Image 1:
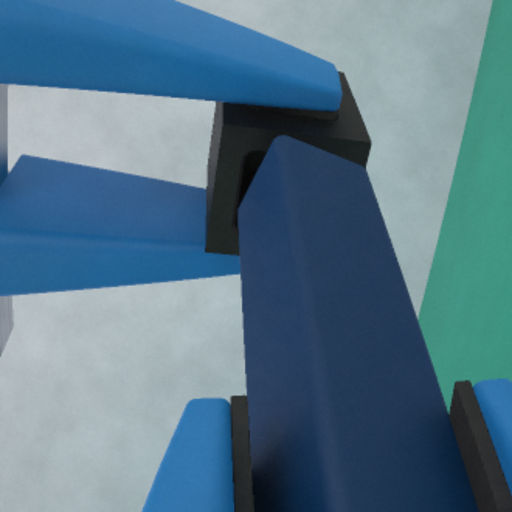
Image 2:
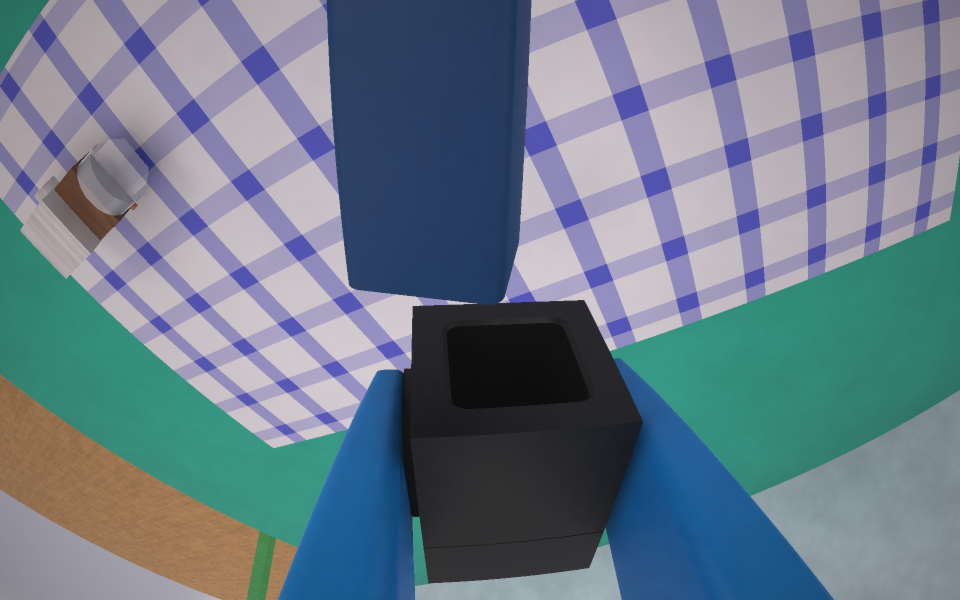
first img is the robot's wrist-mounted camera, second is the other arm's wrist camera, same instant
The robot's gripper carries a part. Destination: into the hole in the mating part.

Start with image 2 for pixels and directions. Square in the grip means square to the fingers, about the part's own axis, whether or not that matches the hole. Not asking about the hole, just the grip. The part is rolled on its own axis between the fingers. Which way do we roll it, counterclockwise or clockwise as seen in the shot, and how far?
Counterclockwise, 26°
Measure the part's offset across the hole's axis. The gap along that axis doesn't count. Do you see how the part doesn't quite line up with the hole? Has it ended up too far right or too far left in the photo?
It's ended up too far left.
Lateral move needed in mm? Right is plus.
10 mm
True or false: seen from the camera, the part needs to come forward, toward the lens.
False
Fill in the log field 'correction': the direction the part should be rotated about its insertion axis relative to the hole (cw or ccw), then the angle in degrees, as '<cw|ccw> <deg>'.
ccw 16
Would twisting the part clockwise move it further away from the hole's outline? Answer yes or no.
Yes
